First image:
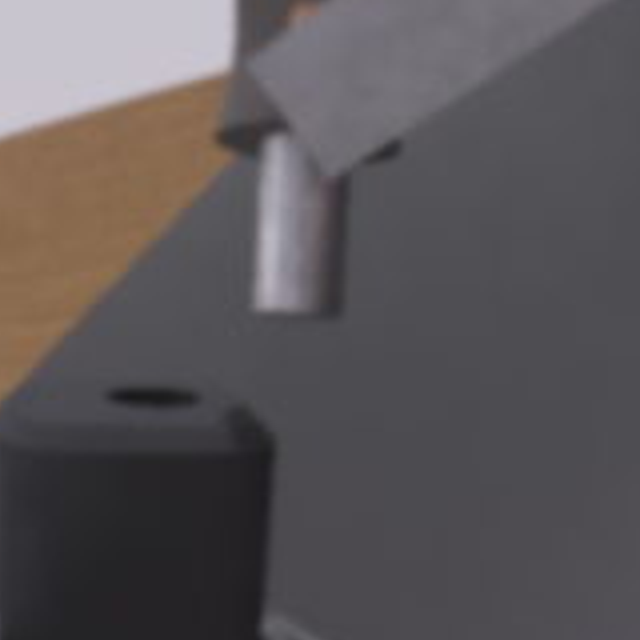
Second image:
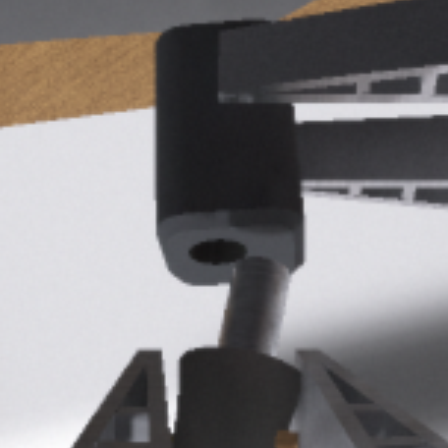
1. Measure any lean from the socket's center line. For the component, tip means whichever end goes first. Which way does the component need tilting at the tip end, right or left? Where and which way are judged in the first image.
Right
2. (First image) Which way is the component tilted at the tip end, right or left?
Left
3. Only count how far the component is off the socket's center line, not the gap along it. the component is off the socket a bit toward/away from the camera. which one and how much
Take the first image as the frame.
toward, 4.6 mm
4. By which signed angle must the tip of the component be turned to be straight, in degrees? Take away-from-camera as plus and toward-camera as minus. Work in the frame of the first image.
+13°
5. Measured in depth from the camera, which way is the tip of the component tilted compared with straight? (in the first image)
Toward the camera
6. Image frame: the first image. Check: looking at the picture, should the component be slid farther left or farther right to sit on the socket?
Farther left
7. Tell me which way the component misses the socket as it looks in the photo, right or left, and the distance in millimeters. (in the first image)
Right, 13.0 millimeters
